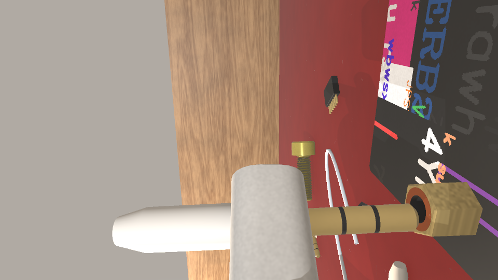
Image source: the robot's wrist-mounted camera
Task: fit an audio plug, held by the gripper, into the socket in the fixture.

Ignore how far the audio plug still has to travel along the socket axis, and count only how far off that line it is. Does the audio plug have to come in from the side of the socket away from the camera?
No
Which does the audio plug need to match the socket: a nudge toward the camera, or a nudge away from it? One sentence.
It needs a nudge away from the camera.
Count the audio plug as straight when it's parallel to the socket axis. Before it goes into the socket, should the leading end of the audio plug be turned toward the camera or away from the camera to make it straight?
away
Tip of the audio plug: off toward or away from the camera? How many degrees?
Toward, 4.3°
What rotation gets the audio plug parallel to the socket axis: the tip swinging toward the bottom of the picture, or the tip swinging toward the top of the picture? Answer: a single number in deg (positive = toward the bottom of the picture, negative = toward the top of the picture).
0.5
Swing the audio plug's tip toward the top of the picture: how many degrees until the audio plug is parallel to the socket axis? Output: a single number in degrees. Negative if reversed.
-0.5
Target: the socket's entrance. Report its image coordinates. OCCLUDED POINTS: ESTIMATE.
(417, 209)
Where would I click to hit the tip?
(414, 217)
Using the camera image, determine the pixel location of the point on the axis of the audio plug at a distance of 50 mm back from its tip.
(202, 226)
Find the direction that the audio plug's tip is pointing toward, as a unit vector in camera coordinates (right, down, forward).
[1.00, -0.06, -0.04]
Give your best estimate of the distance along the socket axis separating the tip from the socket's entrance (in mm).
4.3 mm
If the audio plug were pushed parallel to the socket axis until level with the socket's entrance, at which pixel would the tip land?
(432, 216)
